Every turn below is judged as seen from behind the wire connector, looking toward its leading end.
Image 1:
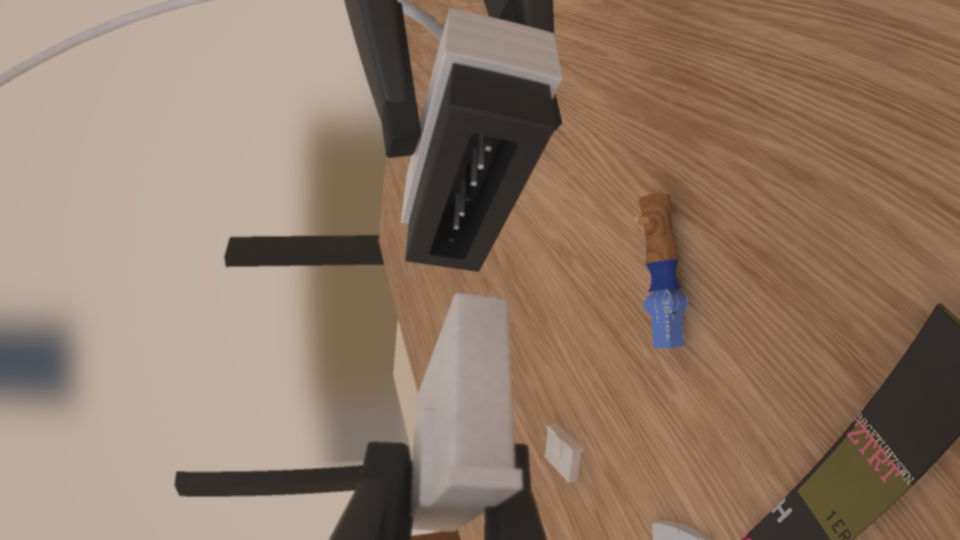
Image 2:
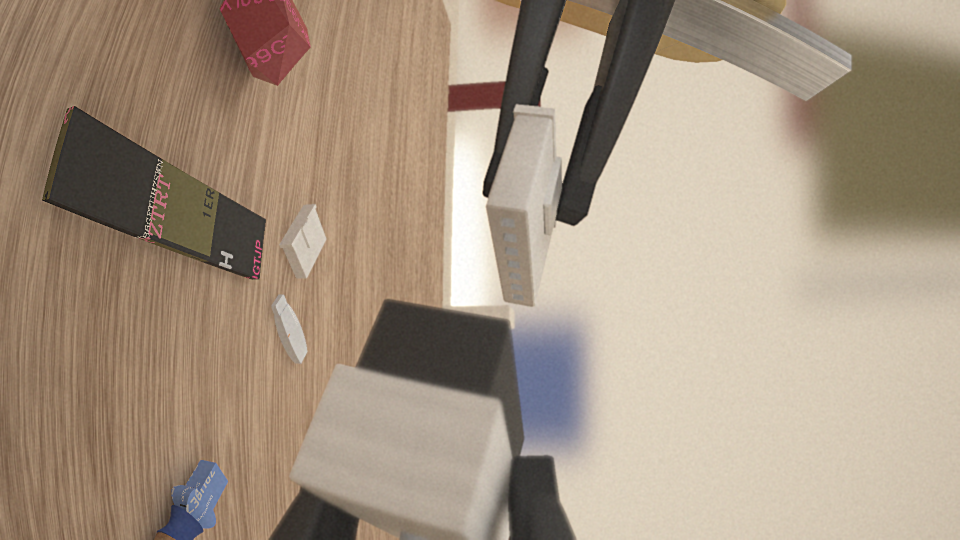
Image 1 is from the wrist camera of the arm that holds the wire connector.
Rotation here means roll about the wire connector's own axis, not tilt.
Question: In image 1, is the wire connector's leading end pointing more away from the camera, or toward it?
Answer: Away
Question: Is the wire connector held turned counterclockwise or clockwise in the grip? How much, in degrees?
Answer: Clockwise, 16°
